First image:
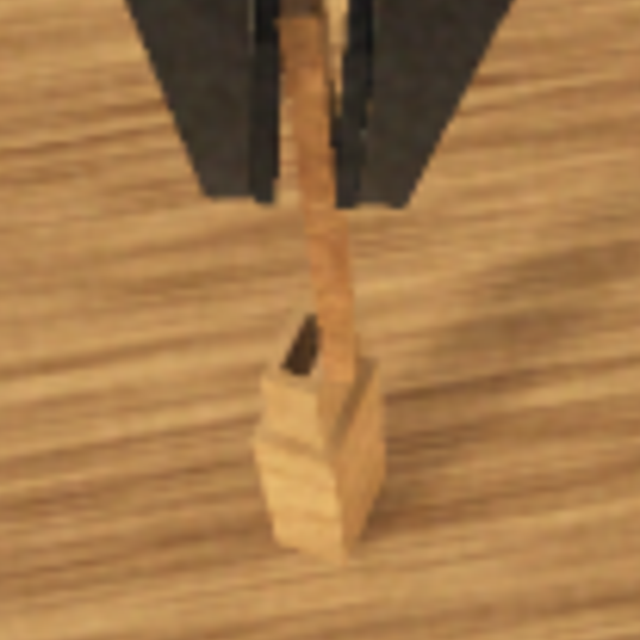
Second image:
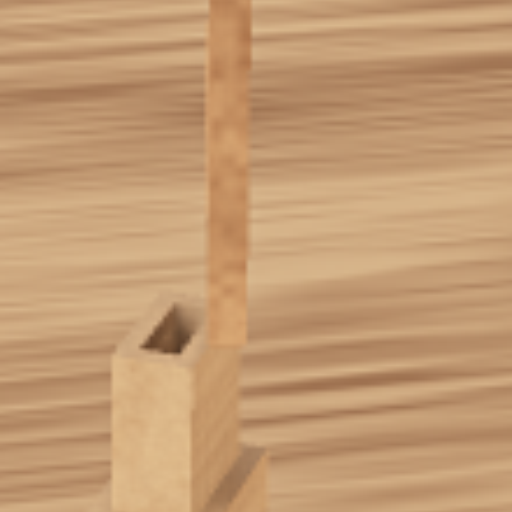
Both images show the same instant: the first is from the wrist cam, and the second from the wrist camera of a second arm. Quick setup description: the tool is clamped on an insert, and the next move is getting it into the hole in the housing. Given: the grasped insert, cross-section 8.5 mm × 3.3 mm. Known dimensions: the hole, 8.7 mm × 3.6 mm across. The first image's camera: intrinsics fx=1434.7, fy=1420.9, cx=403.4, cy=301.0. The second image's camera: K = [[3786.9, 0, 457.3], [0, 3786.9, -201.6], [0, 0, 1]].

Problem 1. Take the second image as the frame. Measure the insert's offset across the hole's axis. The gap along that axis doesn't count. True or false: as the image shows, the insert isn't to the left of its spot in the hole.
True
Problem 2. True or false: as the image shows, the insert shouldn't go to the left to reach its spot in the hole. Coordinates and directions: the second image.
False
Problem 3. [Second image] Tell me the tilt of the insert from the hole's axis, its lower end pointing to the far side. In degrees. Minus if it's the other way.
0
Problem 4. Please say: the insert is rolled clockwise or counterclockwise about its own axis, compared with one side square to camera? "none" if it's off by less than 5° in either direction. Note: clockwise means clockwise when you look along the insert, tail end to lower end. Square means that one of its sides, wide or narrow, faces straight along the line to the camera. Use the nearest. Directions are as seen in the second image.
none
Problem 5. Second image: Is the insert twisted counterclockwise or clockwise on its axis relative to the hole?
Counterclockwise
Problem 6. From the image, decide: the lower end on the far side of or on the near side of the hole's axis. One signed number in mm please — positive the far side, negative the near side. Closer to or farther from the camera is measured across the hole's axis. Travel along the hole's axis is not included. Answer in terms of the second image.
-1
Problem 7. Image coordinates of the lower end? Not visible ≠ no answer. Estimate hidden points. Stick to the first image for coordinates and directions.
(340,351)
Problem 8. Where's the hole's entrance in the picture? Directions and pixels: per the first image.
(307,344)
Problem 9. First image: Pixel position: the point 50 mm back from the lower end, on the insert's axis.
(311,89)
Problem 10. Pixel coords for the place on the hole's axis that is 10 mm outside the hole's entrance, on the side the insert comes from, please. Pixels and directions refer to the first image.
(301,303)
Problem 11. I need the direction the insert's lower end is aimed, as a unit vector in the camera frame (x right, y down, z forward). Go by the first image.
[0.01, 0.51, 0.86]
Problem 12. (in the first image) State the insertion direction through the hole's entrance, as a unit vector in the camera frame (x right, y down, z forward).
[0.01, 0.51, 0.86]
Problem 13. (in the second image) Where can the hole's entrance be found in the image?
(176,329)
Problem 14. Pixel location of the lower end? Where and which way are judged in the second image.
(226,325)
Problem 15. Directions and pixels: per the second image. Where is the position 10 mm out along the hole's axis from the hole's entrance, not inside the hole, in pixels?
(177,224)
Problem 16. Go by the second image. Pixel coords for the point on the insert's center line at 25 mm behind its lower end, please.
(228,57)
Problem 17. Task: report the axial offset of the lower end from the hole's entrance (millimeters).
1 mm
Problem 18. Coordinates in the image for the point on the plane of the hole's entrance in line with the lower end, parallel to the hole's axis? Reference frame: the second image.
(226,337)
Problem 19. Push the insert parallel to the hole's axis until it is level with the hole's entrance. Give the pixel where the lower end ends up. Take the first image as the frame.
(341,355)
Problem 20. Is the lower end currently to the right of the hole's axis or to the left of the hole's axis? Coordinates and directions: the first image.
Right
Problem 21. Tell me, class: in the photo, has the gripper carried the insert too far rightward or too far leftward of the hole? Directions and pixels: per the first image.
It has carried it too far rightward.
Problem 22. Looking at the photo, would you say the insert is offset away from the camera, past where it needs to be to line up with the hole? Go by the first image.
No
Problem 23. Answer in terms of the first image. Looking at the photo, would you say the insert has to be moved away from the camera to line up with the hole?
Yes
